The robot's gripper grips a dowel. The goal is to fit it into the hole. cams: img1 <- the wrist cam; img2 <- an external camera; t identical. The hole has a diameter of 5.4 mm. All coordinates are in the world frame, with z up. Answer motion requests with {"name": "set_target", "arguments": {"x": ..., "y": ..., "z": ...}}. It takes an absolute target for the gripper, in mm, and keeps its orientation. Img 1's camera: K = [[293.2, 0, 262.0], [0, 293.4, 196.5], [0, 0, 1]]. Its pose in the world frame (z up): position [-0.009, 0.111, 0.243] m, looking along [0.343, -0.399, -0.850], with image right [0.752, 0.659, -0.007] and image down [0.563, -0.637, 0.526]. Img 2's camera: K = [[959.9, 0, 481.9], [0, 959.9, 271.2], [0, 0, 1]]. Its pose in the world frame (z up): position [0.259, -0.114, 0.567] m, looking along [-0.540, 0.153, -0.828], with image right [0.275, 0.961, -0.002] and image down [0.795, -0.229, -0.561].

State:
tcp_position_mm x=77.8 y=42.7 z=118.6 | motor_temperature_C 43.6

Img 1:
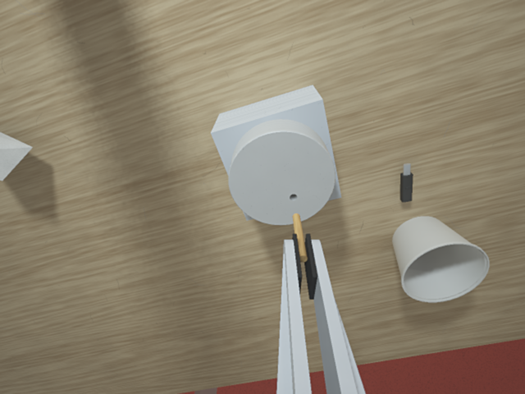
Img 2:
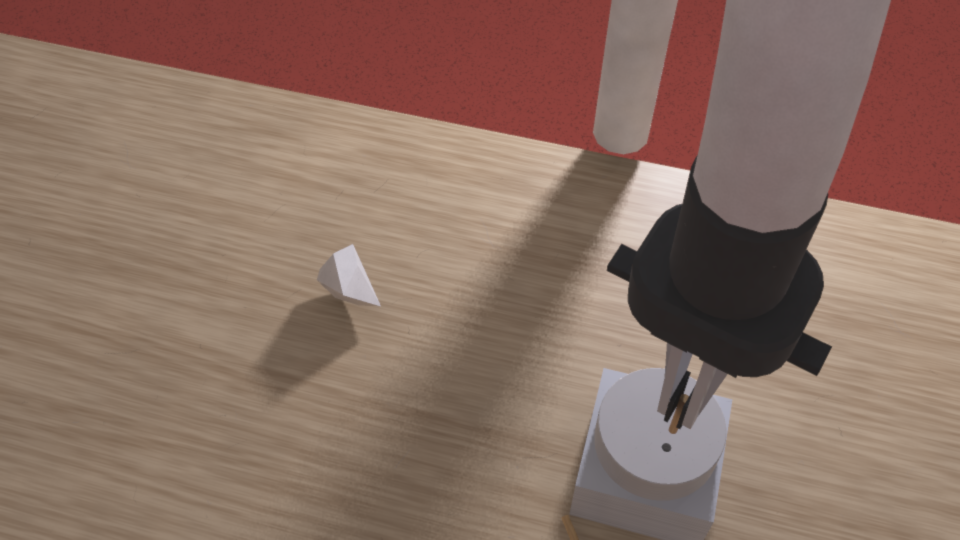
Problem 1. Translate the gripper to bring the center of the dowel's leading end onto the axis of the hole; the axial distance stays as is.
{"name": "set_target", "arguments": {"x": 77.9, "y": 42.8, "z": 118.6}}
